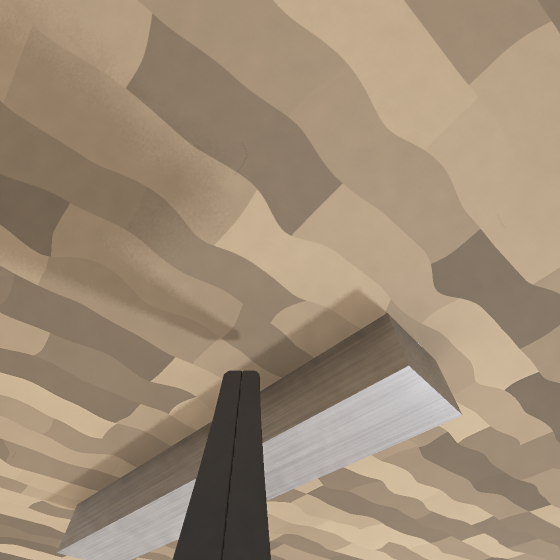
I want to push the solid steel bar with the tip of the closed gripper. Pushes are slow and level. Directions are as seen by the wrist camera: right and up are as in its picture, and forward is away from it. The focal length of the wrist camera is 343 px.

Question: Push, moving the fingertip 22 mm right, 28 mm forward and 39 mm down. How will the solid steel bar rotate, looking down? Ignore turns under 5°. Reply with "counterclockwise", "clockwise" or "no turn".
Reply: clockwise

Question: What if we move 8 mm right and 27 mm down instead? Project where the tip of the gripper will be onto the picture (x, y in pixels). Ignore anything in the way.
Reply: (263, 447)
